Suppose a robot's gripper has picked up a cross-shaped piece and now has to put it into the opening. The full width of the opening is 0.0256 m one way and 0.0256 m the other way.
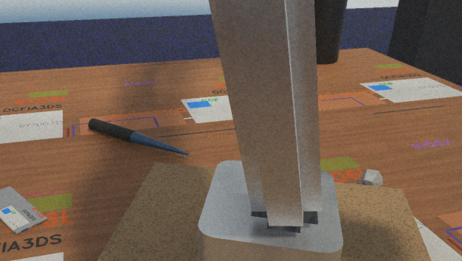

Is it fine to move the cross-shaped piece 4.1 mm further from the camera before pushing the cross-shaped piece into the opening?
No. Tilt the cross-shaped piece's back end 9° to the right and 18° further from the camera, pivoting on its leading end. Then make that move, and slide it straight in.

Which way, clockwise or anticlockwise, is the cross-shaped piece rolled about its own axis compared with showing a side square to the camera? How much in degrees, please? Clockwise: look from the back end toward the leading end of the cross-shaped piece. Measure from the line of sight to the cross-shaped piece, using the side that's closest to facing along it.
clockwise, 6°
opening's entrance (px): (284, 211)
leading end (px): (286, 200)
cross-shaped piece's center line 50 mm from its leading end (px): (274, 95)
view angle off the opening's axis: 55°
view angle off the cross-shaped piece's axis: 40°
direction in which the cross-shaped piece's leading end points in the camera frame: [0.21, 0.73, 0.65]
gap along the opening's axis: 7.8 mm
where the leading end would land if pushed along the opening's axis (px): (284, 217)
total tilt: 20°
